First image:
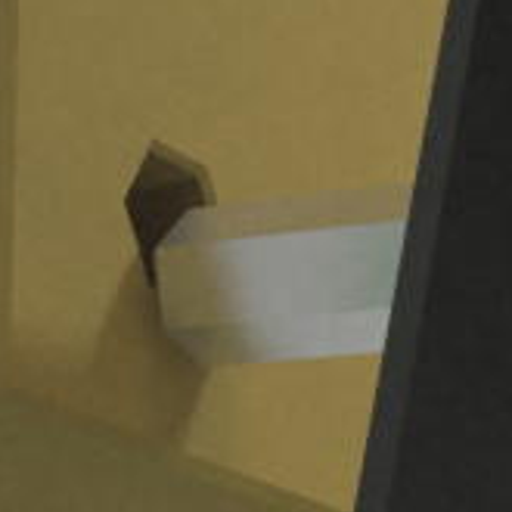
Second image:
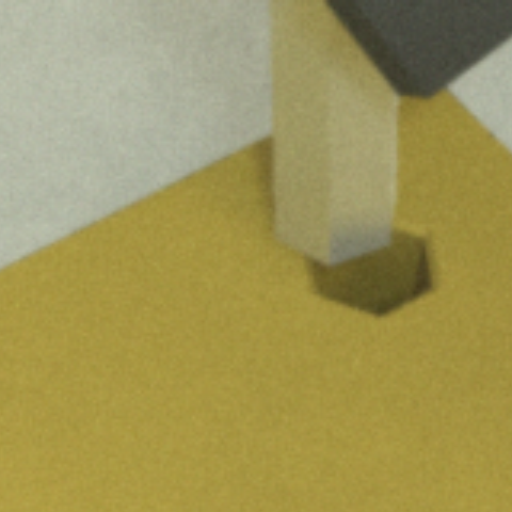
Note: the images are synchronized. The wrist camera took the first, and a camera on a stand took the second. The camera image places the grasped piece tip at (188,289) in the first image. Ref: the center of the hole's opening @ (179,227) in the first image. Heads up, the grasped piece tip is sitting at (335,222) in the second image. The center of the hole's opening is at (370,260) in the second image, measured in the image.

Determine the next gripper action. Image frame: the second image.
Swing the grasped piece's tail end 6° right, pivoting on its tip. Roll it 12° counterclockwise, as seen from its tail end. Shift the grasped piece 2.9 mm right and 2.6 mm to the near side. Then push it straight in.
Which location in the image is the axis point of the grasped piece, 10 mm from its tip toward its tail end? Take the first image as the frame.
(335,274)
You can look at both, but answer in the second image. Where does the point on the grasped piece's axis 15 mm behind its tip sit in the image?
(335,64)
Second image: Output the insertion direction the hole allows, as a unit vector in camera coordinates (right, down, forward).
[0.03, 0.53, 0.85]
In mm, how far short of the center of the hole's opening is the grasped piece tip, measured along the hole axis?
0.5 mm
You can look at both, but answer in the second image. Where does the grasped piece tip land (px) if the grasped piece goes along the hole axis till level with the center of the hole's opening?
(334,228)
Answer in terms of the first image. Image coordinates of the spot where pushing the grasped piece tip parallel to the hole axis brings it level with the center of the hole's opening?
(181,291)
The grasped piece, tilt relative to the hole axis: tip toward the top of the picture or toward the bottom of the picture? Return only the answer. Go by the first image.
up
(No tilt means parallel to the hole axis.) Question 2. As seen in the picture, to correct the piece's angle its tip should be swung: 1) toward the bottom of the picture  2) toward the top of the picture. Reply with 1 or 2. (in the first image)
1
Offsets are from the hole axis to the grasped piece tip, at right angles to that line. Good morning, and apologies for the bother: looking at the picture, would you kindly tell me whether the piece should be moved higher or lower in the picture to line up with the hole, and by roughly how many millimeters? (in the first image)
Higher, by 3.6 mm
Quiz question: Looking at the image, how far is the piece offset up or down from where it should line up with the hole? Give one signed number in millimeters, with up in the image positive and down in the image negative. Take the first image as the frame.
-3.6 mm
